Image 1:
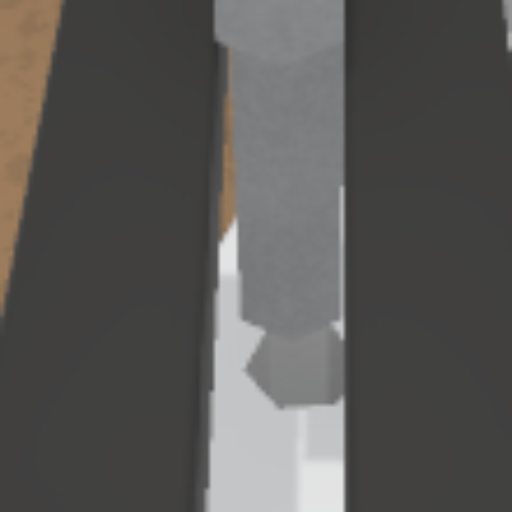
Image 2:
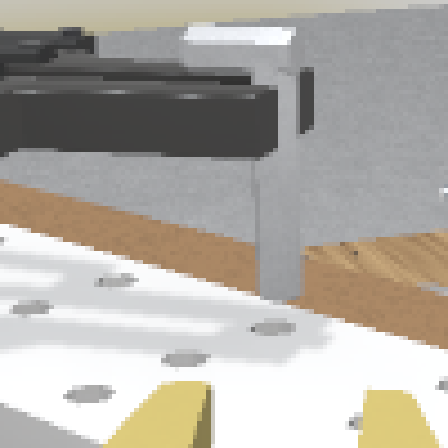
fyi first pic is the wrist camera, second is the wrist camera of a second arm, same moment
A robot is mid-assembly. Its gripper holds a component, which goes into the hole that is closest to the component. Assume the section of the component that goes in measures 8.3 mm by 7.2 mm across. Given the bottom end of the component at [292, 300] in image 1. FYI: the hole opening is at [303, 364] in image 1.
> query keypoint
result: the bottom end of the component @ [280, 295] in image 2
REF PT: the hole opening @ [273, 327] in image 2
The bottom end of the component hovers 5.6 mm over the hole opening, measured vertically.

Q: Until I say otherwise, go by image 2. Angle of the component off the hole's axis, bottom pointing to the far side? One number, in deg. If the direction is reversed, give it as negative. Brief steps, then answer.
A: If it were straight, the component would be seen about 72° from end-on
It's seen about 72° from end-on
Its rear end leans 72 - 72 = 0°
=> 0

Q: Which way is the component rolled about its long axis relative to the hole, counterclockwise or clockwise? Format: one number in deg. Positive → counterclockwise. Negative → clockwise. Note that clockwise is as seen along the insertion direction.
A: +23

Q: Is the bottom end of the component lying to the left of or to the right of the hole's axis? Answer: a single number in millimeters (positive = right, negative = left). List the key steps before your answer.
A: Bottom at [280, 295], hole at [273, 327]
Gap along the axis ≈ 5.6 mm
Pushed straight in, it lands at [281, 327]
Its miss has a component of 8.4 px right
Scale that way ≈ 5.86 px/mm
Offset = 8.4 / 5.86 = 1.4 mm
=> +1.4
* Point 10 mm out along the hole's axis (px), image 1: [301, 273]
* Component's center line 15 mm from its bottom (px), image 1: [289, 155]
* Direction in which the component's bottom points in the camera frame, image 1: [0.00, 0.75, 0.66]
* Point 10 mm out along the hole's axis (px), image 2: [271, 271]
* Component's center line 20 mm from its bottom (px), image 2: [276, 181]
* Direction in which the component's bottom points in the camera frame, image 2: [0.01, 0.92, 0.38]
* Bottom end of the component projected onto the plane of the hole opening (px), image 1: [292, 350]
